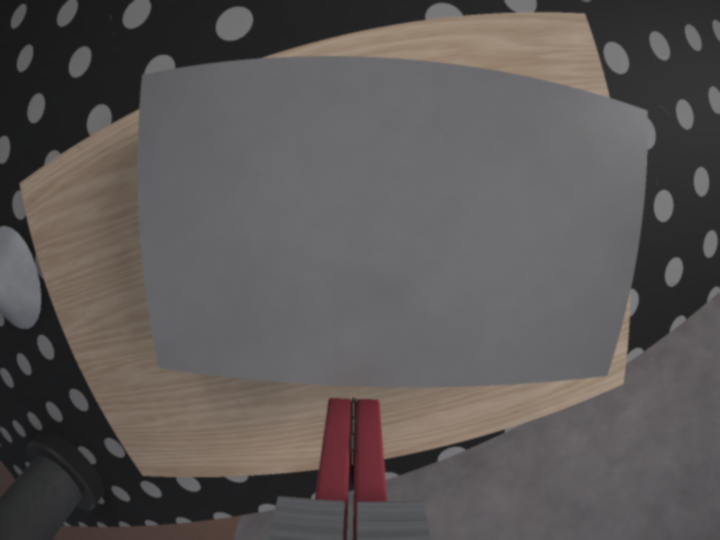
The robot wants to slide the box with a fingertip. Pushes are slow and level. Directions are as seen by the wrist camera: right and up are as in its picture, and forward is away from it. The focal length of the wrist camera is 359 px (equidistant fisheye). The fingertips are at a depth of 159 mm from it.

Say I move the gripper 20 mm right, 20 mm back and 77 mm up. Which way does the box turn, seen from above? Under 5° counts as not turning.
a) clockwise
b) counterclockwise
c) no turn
c
